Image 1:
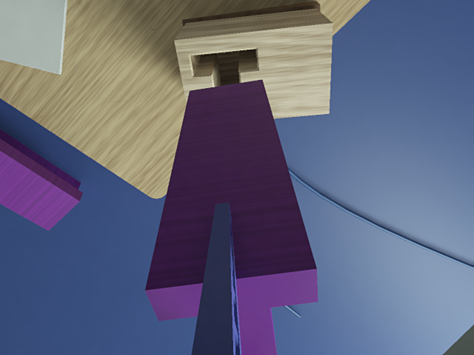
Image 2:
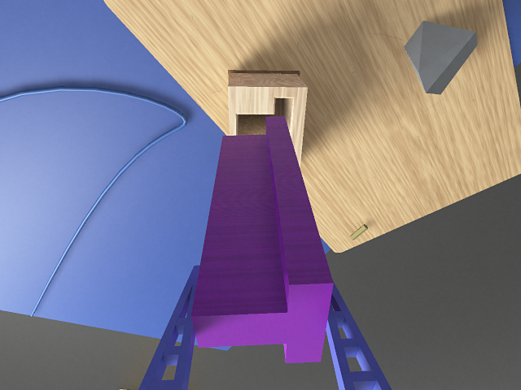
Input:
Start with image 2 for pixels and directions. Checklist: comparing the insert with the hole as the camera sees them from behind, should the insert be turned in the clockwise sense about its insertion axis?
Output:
Yes

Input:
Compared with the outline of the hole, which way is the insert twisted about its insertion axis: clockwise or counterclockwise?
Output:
It's twisted counterclockwise.

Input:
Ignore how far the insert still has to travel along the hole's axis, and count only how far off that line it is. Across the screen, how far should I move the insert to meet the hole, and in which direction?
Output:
9 mm to the right

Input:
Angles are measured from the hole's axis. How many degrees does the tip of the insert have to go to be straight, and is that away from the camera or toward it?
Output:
3°, away from the camera

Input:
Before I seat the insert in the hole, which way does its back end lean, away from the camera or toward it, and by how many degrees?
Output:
Away from the camera, by 3 degrees.

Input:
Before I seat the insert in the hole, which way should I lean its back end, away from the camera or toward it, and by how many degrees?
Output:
Toward the camera, by 3 degrees.

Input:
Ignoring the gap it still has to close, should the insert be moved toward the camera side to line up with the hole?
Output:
Yes

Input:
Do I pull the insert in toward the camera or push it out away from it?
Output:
Pull it in toward the camera, 2 mm.
